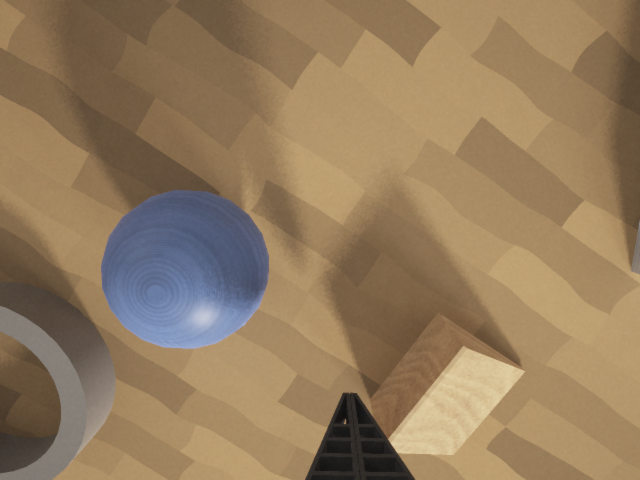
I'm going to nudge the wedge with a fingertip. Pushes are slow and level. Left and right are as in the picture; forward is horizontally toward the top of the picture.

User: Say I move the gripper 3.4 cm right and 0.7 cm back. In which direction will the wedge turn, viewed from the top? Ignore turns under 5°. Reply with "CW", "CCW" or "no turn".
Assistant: CCW

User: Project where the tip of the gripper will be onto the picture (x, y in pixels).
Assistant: (429, 419)

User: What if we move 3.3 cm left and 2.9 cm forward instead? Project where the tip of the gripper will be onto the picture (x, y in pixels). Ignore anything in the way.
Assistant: (271, 341)

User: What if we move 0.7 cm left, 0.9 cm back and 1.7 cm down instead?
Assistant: (333, 399)
